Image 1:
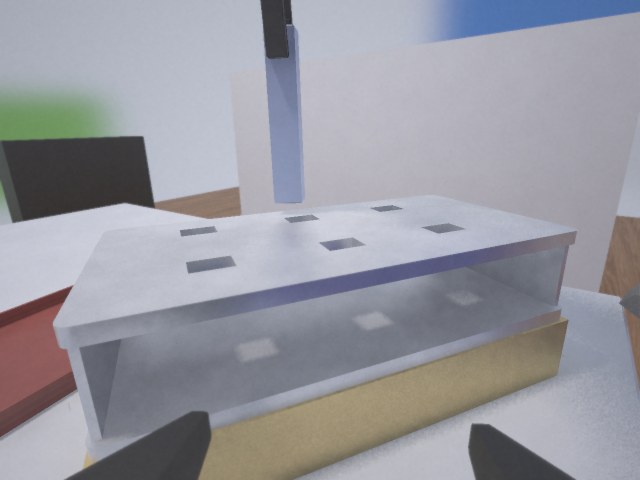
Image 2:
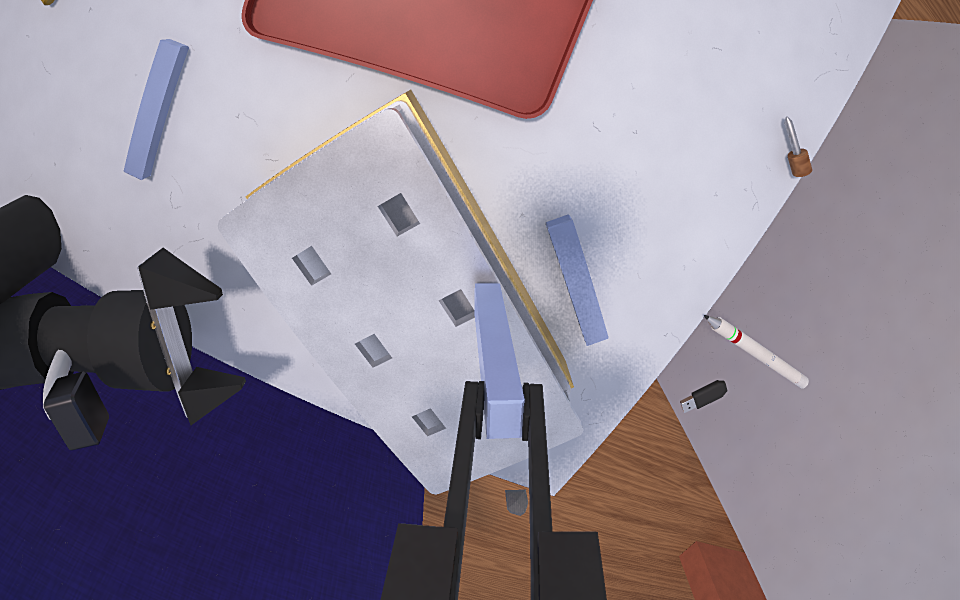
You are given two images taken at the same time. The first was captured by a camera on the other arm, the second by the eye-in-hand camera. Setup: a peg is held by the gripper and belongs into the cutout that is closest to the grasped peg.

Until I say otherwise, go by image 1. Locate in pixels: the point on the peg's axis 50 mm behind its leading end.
(285, 118)
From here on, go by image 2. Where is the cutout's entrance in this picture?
(458, 308)
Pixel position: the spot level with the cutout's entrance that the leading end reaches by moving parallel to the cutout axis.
(486, 291)
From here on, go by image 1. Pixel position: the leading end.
(290, 201)
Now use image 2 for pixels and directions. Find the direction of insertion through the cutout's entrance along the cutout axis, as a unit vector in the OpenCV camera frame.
[-0.05, -0.44, 0.90]
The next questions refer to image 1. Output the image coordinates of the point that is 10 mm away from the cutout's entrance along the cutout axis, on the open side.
(301, 202)
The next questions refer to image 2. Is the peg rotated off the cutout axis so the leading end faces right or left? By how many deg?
Left, 1°
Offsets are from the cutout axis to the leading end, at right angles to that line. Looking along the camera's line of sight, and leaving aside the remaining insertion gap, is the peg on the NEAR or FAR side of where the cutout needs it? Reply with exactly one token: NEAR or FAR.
NEAR
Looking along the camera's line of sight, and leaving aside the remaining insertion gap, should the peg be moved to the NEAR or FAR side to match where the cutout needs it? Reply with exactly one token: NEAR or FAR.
FAR
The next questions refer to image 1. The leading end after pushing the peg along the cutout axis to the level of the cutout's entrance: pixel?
(290, 213)
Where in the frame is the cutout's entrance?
(301, 218)
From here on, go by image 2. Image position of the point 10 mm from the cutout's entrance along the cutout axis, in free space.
(458, 317)
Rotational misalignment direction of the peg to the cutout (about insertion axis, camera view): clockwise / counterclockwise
clockwise
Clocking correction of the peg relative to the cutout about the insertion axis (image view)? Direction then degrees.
CCW 29 deg
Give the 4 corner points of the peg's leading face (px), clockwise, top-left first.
(476, 284), (497, 284), (497, 311), (476, 311)
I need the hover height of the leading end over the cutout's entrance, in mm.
7.3 mm
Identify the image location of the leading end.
(486, 298)
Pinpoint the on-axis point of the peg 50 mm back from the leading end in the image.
(494, 349)
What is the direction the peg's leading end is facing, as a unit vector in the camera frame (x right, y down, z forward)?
[-0.06, -0.43, 0.90]
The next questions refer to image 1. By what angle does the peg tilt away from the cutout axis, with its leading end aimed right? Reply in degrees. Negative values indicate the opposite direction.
0
